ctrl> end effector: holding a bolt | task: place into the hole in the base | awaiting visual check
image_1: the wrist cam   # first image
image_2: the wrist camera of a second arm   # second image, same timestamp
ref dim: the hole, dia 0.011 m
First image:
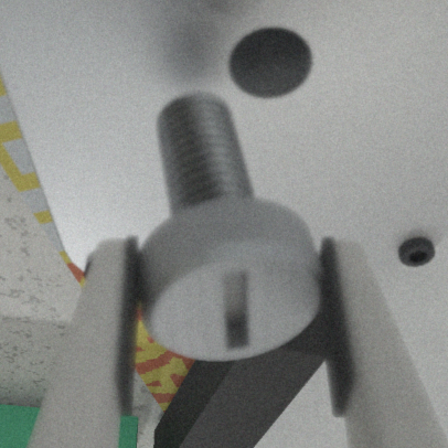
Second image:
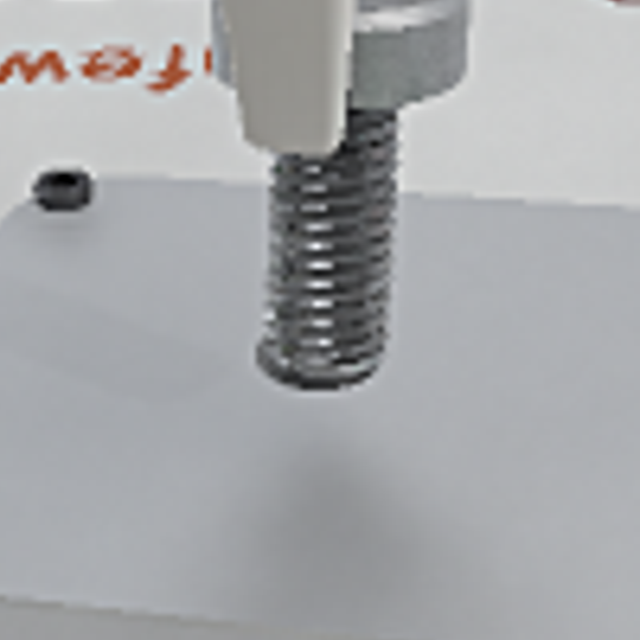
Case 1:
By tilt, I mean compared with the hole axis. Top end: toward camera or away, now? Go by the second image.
away
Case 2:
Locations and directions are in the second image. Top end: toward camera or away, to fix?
toward
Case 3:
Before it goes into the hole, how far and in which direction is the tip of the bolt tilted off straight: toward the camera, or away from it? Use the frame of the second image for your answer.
8° toward the camera
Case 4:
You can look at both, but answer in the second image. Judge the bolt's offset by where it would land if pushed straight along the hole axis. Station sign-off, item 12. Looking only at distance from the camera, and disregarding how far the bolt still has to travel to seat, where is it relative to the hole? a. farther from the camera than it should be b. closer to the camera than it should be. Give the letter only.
b
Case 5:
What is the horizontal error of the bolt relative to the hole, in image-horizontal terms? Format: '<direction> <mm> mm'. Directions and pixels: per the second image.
right 0.6 mm
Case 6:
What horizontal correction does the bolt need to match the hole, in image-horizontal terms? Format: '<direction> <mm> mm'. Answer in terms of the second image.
left 0.6 mm
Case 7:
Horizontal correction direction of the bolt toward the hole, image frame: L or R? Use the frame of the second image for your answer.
L
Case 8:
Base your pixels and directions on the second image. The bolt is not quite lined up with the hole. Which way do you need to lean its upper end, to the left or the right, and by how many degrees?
To the left, 2°
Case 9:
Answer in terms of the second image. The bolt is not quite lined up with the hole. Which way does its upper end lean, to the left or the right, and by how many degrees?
To the right, 2°
